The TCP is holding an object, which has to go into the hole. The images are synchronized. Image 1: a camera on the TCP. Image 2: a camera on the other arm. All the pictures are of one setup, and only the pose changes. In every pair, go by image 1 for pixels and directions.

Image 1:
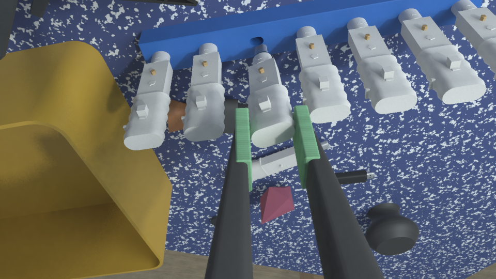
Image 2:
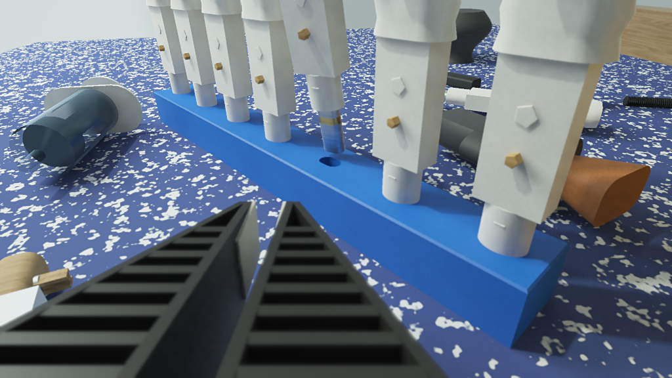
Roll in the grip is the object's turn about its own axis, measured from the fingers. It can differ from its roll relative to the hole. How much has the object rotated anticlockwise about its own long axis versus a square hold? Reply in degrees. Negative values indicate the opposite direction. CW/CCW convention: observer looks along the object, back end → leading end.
20
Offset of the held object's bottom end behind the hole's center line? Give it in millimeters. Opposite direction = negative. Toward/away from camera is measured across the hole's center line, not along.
3.9
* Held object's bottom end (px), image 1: [260, 48]
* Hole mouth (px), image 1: [256, 41]
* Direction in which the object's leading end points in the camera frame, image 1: [-0.03, -0.60, 0.80]
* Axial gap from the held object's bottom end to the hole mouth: 2.7 mm

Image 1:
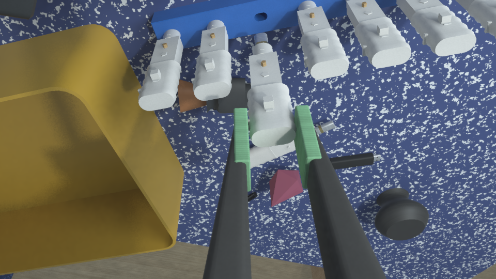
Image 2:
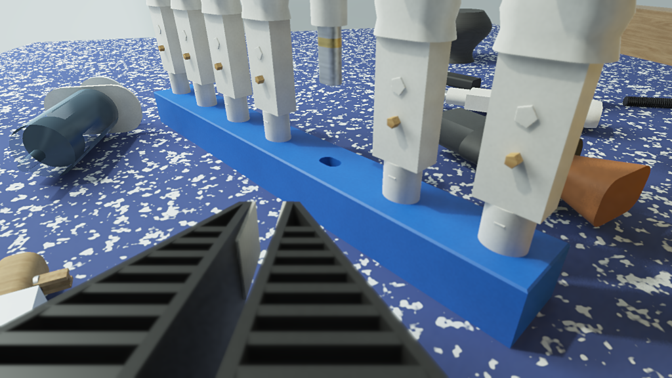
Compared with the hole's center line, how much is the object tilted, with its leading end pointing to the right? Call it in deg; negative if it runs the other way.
0
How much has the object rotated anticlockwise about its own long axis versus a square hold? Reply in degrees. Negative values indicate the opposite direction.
8
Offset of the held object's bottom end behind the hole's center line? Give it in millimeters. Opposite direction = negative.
-0.3
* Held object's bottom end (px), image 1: [260, 36]
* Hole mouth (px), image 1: [260, 16]
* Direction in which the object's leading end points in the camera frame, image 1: [-0.03, -0.68, 0.74]
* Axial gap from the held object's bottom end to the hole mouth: 27.1 mm

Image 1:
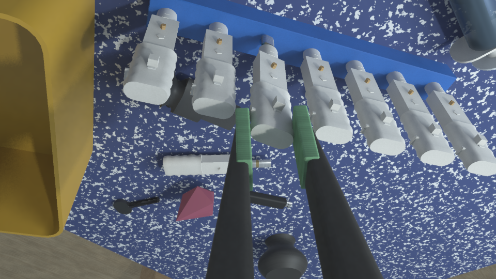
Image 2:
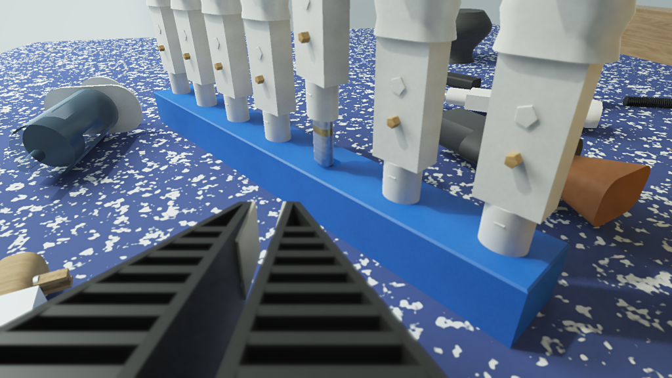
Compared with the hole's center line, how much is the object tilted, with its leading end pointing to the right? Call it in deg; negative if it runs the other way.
2
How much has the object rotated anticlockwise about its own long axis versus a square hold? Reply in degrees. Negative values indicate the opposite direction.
-27
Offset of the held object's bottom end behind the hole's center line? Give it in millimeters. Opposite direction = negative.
-3.1
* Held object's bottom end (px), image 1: [267, 38]
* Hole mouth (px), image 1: [266, 42]
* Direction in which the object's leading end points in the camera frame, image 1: [0.02, -0.66, 0.75]
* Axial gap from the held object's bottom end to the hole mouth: 1.5 mm

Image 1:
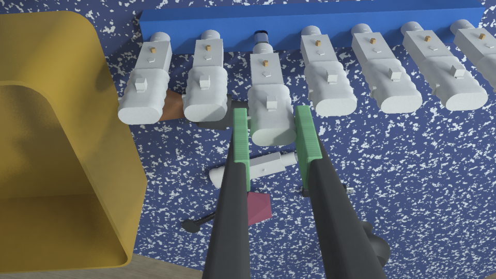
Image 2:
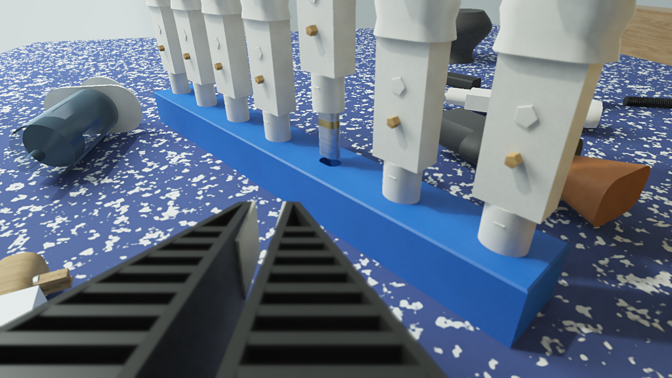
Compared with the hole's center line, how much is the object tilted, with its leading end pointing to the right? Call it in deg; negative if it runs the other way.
0
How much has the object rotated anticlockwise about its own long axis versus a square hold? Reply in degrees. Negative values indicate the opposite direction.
0
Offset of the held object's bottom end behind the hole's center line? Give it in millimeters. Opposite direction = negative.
0.0
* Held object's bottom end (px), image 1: [260, 36]
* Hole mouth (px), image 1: [260, 34]
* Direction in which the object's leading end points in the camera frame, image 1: [-0.03, -0.68, 0.74]
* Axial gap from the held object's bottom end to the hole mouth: 2.4 mm
